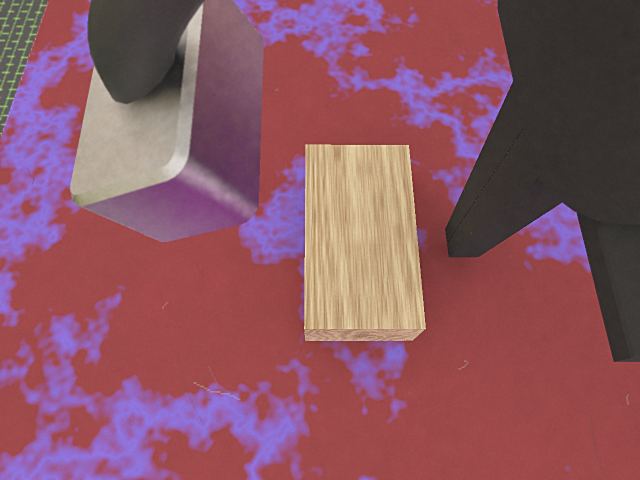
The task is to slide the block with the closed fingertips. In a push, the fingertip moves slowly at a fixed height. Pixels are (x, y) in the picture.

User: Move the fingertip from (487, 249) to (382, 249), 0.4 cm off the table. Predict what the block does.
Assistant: It slides along with almost no turn.
